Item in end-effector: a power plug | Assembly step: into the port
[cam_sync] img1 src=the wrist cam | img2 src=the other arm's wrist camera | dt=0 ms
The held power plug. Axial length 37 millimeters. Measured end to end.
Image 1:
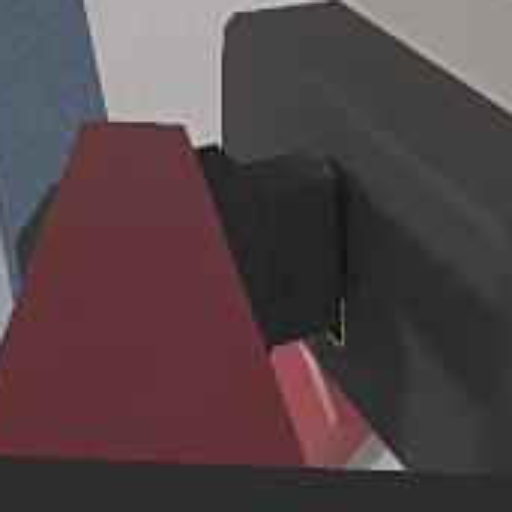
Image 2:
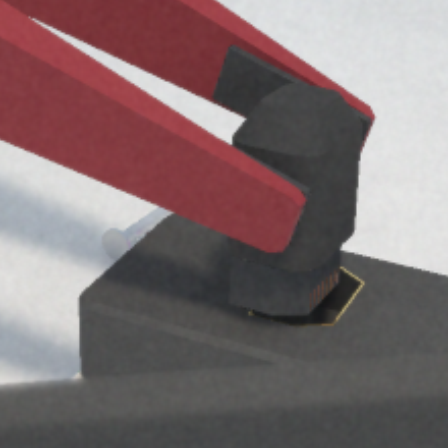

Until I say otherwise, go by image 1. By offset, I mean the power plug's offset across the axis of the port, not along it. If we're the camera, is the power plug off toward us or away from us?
toward us

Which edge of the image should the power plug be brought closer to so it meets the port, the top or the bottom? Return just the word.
bottom

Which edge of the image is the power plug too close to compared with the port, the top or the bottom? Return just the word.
top

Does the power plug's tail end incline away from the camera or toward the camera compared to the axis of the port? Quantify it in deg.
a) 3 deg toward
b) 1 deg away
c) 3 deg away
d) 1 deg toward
c

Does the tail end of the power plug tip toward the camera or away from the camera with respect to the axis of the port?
Away
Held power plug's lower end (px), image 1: (314, 227)
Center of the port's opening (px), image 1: (320, 244)
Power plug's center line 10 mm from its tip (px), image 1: (241, 248)
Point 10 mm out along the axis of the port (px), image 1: (248, 258)
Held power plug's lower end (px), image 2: (288, 290)
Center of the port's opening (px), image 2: (311, 293)
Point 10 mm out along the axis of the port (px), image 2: (312, 245)
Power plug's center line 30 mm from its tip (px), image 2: (298, 134)
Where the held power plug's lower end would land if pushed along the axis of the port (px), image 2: (288, 301)
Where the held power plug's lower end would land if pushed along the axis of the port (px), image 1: (331, 224)

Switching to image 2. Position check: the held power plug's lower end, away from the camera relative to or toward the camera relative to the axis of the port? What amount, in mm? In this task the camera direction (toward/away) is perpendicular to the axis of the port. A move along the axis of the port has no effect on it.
Toward, 3.0 mm

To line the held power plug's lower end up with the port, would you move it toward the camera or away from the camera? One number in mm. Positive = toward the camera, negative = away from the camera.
-3.0
